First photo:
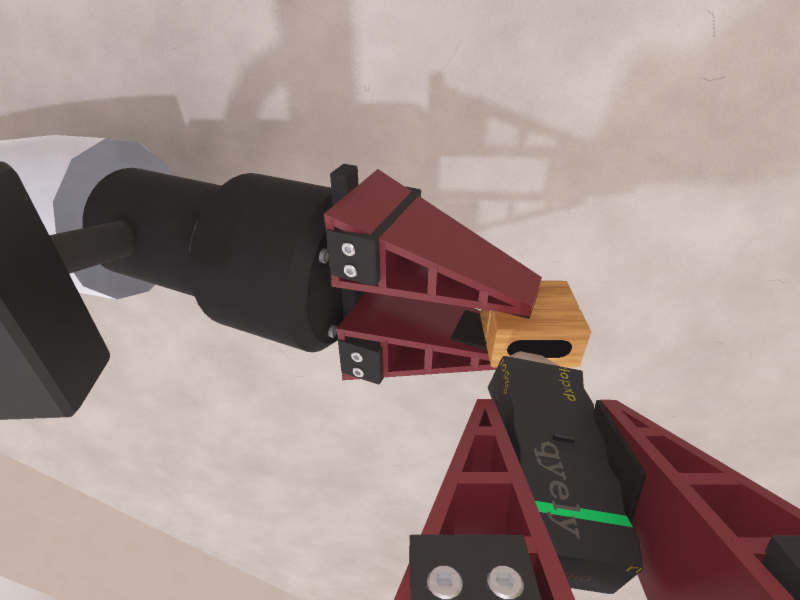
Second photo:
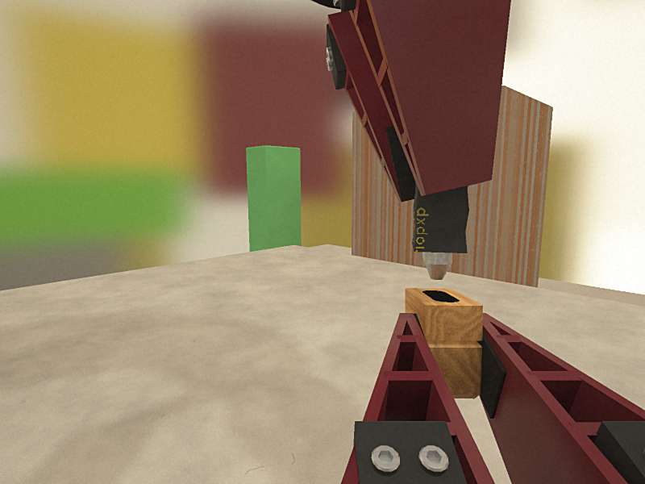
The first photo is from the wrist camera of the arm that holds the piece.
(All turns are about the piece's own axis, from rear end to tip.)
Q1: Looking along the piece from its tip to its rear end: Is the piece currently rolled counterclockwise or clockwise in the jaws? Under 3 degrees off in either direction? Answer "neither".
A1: Counterclockwise
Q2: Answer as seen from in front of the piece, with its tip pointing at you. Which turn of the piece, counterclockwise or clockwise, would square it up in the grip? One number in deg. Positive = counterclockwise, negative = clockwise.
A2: -11
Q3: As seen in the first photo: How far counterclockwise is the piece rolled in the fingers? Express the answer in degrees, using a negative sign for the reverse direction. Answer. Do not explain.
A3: -11
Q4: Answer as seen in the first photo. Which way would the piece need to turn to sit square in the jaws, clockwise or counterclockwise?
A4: Counterclockwise
